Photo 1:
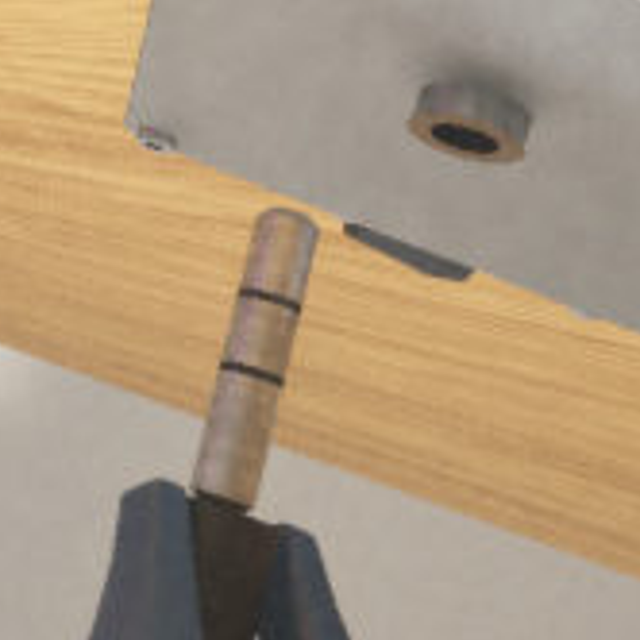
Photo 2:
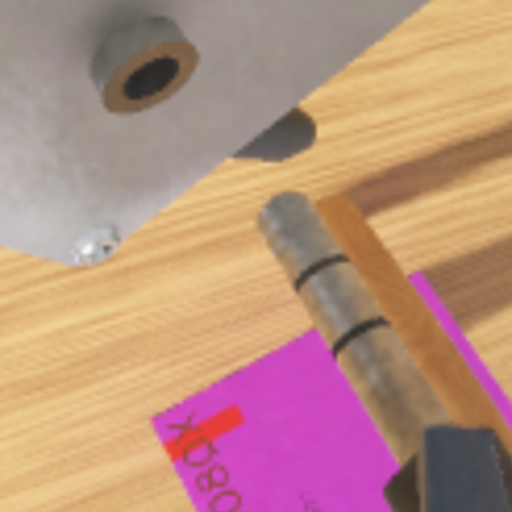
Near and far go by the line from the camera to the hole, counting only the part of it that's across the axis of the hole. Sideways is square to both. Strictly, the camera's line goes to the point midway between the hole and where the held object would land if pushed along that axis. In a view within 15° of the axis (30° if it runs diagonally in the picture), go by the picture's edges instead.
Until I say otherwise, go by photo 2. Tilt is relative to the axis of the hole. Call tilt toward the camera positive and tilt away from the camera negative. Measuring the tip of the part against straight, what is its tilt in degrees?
-6.1°
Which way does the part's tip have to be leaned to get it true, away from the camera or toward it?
Toward
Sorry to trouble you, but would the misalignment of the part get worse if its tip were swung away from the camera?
Yes
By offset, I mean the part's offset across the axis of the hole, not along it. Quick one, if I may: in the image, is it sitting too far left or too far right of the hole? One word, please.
right
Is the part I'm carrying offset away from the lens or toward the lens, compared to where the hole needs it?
It's offset away from the lens.
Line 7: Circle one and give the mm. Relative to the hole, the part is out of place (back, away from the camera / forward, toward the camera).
Back, away from the camera, 12.5 mm
